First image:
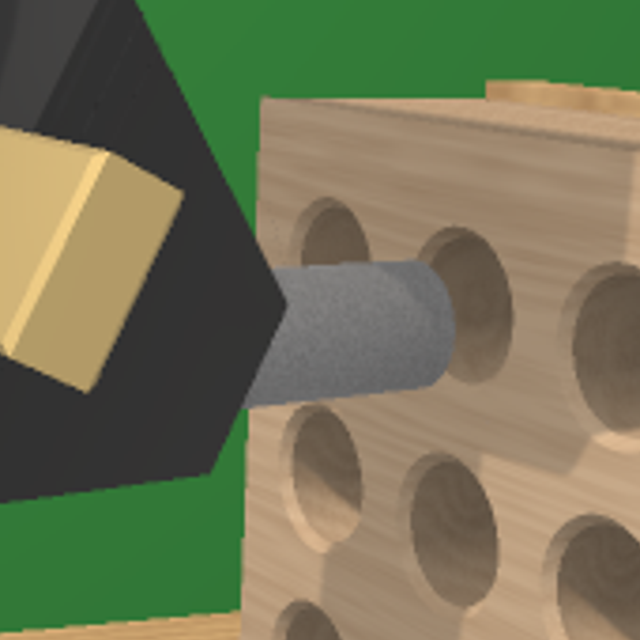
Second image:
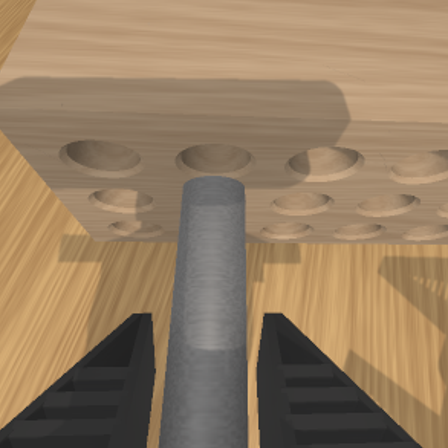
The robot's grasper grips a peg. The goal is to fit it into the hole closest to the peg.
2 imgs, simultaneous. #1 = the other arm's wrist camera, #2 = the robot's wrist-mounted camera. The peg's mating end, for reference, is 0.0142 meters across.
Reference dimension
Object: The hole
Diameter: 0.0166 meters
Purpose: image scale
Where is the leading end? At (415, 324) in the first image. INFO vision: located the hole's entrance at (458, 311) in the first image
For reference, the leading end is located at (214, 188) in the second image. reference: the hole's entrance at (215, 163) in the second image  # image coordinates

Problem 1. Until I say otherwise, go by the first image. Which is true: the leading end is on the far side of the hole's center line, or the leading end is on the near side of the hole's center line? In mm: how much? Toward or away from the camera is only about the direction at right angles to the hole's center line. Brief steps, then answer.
The first image: leading end at (415, 324), hole at (458, 311)
The second image: leading end at (214, 188), hole at (215, 163)
Let g be the gap along the axis, d the offset away from the first image's camera, and s the offset downward in the first image
s ≈ 1.0 mm
In the first image it looks 4.9 mm out along the axis: 0.79 g + 0.62 d = 4.9
In the second image it looks -0.2 mm across the axis (right is positive): -0.97 d + 0.23 s = -0.2
Solving: g = 5.9 mm, d = 0.4 mm
Answer: Far side, 0.4 mm
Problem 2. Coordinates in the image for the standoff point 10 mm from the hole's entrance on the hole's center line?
(386, 317)
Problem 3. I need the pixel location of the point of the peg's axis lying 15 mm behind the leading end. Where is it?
(301, 334)
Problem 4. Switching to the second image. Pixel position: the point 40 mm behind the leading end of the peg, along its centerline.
(204, 424)
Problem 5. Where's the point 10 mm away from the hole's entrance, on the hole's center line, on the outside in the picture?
(214, 205)
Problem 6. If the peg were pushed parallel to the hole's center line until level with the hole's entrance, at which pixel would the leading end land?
(214, 165)
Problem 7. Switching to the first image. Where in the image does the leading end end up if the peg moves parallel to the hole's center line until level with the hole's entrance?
(456, 320)
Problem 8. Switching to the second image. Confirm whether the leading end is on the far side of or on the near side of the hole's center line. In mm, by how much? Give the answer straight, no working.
Far side, 1.1 mm
